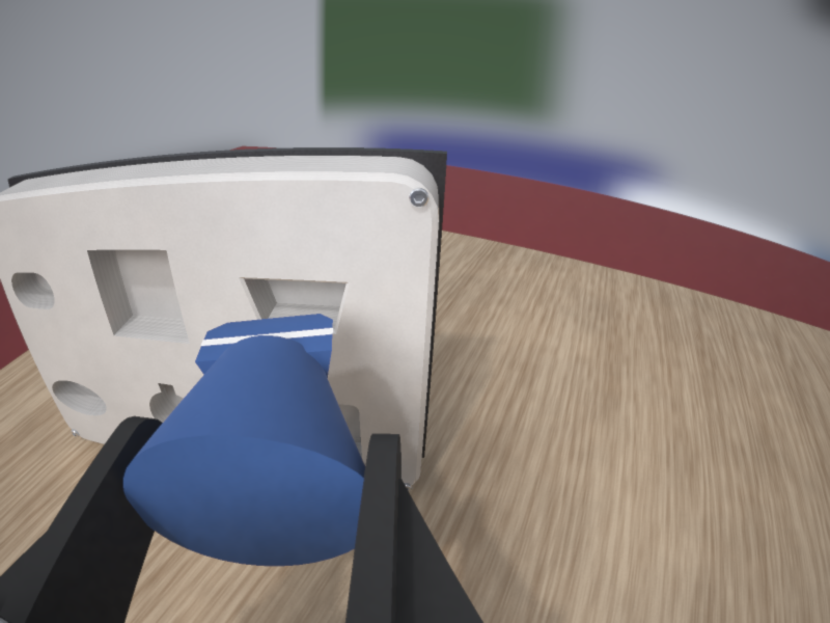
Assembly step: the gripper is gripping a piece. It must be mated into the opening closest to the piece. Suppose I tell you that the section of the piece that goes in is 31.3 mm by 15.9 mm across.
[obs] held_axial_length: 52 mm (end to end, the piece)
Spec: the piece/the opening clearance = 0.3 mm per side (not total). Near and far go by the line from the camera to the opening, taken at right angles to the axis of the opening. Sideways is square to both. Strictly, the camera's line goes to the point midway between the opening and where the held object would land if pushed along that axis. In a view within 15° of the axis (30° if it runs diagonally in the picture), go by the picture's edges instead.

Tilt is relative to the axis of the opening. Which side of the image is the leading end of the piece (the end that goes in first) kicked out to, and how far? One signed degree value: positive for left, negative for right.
9.2°
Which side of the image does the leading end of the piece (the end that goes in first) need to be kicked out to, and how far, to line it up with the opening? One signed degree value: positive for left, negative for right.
-9.2°
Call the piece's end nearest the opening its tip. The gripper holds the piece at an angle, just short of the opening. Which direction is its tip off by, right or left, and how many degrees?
Left, 9.2 degrees
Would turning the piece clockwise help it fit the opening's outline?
Yes.
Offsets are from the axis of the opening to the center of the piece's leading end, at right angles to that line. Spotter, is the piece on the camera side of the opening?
Yes
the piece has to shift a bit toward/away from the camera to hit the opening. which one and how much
away, 4.5 mm
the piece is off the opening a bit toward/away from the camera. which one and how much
toward, 4.5 mm
